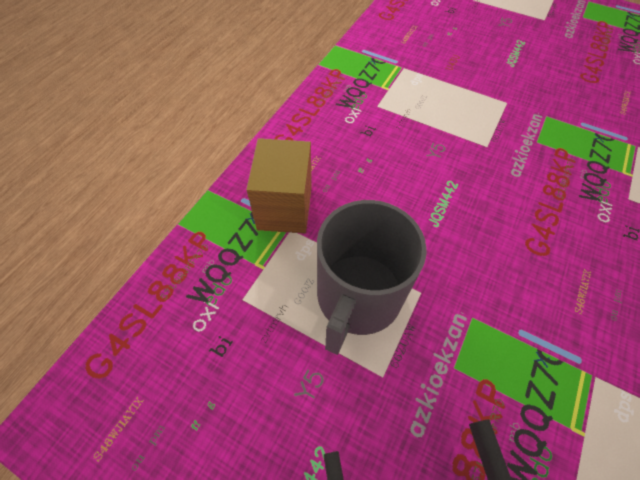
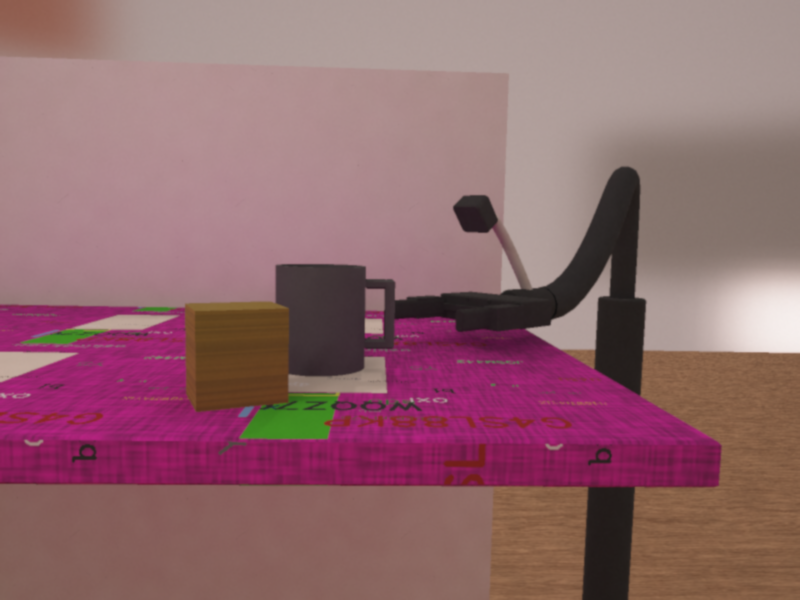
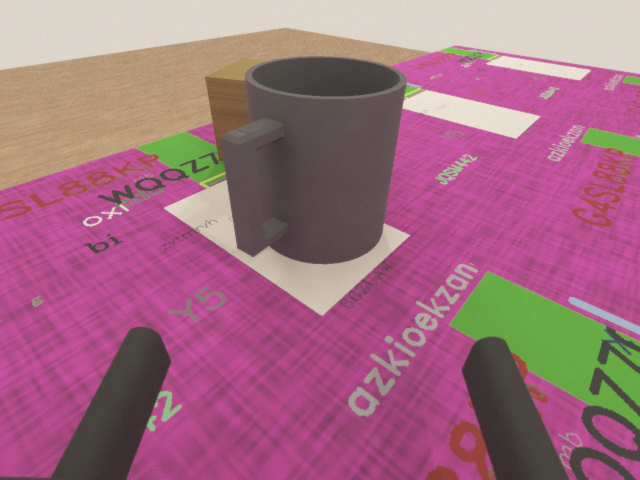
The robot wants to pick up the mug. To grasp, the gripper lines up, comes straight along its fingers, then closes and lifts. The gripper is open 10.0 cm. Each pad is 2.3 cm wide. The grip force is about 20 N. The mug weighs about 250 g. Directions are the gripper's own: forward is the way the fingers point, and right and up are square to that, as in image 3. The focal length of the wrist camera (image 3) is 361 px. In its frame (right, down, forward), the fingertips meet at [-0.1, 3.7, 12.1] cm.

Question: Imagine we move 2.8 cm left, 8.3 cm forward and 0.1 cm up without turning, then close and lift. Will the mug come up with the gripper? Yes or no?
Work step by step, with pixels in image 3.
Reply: Open fingertips: [167, 206] and [362, 211]
Their height above the table: 4.2 cm
Way in: clear.
The fingers overlap it by 1.2 cm from their tips.
Width at the pads: 1.4 cm
Once gripped, the pads press on it head-on.
Weight: about 250 g
Center of mass: [317, 173]
The pads can hold that.
Answer: Yes

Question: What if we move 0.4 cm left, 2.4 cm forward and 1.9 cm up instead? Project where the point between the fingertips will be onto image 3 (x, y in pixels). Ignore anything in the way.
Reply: [307, 261]

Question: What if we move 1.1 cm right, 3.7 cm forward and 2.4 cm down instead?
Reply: [341, 314]
